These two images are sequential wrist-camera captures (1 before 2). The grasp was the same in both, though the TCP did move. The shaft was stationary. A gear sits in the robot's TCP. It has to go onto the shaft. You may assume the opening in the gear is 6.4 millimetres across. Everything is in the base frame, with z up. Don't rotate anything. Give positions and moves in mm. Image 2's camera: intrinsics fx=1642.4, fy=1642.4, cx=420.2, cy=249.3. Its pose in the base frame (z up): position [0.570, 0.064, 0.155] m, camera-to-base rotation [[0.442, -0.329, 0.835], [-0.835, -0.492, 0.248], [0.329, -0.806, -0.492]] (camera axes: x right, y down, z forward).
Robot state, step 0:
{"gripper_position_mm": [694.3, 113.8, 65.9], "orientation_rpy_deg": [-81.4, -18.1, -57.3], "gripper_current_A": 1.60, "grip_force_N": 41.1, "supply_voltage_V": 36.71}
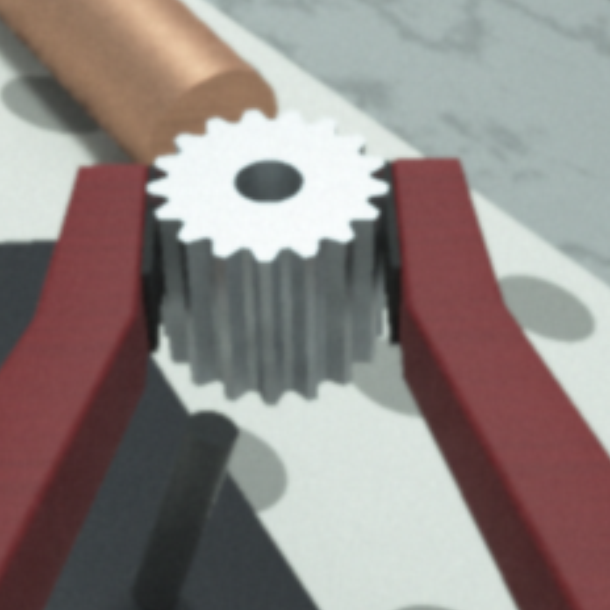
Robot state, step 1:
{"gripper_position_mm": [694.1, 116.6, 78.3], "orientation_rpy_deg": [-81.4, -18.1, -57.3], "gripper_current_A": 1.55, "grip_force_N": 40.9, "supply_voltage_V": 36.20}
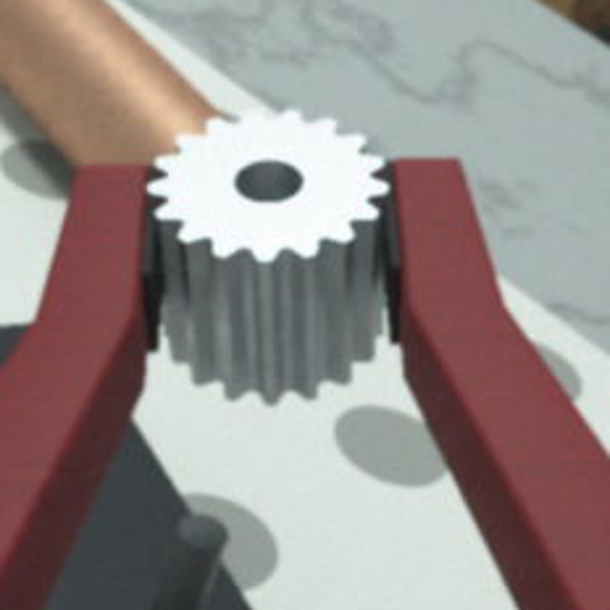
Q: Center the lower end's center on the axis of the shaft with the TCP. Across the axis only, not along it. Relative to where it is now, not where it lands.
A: [-2.0, -1.3, 0.0]
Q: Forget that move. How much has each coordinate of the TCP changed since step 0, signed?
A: [-0.2, 2.8, 12.4]
